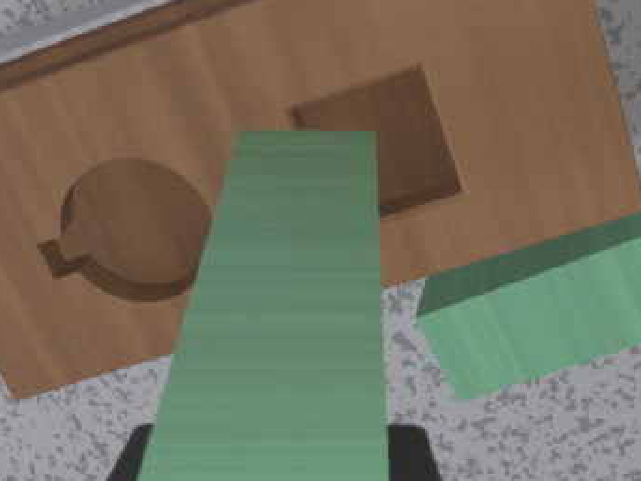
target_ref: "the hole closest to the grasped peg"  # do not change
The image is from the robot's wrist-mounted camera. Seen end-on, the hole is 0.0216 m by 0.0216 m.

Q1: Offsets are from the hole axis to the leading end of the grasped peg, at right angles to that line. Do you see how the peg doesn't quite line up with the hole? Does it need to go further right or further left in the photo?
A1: It needs to go further right.

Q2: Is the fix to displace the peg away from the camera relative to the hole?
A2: No

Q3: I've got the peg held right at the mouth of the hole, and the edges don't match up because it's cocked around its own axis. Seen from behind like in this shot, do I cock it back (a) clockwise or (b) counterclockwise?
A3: b

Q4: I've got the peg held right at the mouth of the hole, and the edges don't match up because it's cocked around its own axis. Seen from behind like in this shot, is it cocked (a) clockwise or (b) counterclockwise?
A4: a

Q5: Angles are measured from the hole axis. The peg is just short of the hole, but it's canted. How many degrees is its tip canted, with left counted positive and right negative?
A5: +2.2°

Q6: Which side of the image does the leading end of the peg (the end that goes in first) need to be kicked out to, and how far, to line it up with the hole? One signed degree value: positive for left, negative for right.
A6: -2.2°

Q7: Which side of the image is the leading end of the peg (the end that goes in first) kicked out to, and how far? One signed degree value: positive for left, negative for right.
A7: 2.2°
